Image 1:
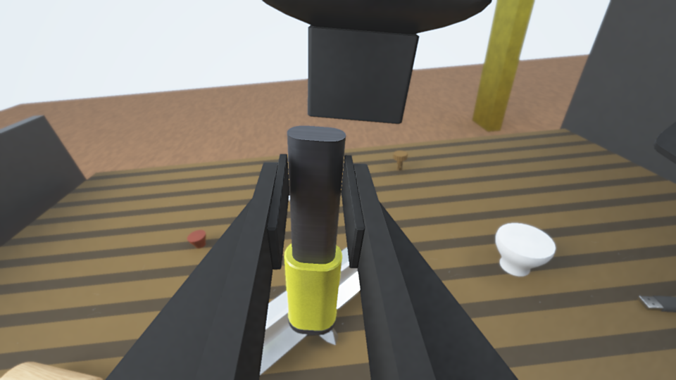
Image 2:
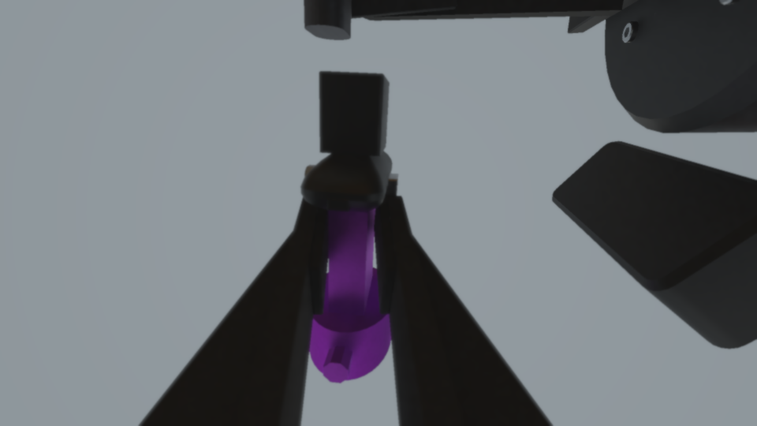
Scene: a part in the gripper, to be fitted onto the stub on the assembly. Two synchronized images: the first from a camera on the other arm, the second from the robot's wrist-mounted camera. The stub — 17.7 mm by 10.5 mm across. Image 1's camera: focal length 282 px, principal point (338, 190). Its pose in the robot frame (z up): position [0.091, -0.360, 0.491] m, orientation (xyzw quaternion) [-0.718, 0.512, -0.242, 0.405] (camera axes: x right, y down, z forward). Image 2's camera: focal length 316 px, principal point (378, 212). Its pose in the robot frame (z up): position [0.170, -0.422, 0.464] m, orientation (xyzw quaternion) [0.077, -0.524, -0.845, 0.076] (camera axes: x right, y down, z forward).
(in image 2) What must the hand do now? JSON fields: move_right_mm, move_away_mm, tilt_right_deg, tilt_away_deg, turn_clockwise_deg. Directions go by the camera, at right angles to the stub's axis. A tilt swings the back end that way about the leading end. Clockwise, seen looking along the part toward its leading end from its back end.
{"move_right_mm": -7.7, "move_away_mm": 12.3, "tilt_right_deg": 0, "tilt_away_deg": 0, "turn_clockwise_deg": -2}
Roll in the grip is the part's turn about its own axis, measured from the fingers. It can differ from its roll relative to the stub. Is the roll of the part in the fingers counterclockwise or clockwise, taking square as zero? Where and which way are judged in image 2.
counterclockwise
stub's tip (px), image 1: (316, 133)
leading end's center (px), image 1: (354, 110)
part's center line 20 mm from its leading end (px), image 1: (364, 15)
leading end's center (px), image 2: (358, 76)
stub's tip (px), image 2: (328, 33)
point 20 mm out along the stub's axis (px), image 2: (328, 110)
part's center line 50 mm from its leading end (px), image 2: (353, 258)
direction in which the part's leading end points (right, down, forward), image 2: [0.05, -0.95, -0.31]
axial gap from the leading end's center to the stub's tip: 11.4 mm
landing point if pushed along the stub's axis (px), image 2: (359, 24)
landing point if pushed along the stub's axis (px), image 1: (350, 151)
